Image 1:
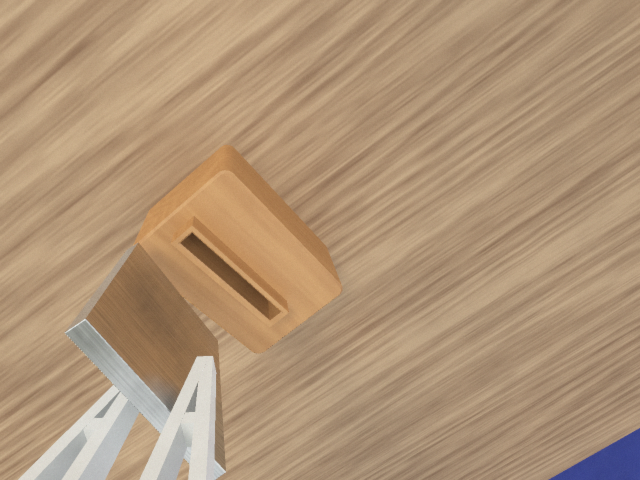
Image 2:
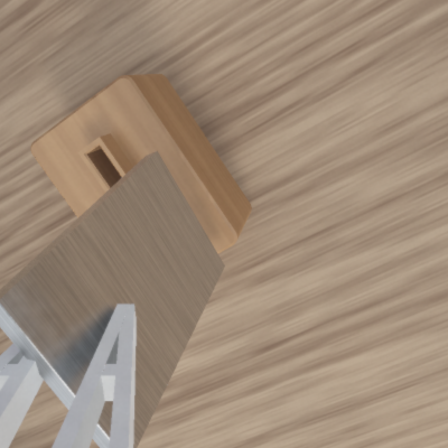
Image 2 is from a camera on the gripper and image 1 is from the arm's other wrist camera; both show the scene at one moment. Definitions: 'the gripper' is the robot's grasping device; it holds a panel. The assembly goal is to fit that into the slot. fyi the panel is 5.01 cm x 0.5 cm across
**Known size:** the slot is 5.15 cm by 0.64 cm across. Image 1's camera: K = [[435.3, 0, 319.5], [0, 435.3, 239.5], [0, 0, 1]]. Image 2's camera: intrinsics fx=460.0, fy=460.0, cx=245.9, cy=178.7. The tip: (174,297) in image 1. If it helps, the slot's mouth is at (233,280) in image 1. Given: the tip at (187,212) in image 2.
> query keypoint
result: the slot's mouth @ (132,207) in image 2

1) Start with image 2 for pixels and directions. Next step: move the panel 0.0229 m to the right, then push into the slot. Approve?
No. That move goes the wrong way. Swing the panel's rear end 6.1 deg to the right and 13.6 deg toward the top of the picture, pivoting on its tip. Turn it 9.3 deg anticlockwise, as seen from its rear end. Shift the panel 0.0229 m to the left. Then push it straight in.
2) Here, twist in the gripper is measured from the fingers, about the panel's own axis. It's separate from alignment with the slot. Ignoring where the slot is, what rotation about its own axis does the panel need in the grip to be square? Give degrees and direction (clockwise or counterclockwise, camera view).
27.5° clockwise
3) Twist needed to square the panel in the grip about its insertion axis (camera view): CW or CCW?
CW
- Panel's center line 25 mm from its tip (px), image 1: (169,321)
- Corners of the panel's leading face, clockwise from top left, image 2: (146,155), (157,150), (225,265), (214,268)
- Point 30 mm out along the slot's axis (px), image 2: (94,235)
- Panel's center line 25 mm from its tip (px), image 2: (158,253)
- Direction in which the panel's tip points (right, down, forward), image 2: [0.26, -0.45, 0.85]
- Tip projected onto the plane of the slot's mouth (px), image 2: (191,208)
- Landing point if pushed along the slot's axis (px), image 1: (176,290)
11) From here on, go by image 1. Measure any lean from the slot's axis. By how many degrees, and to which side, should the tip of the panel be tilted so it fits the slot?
1.9° to the right
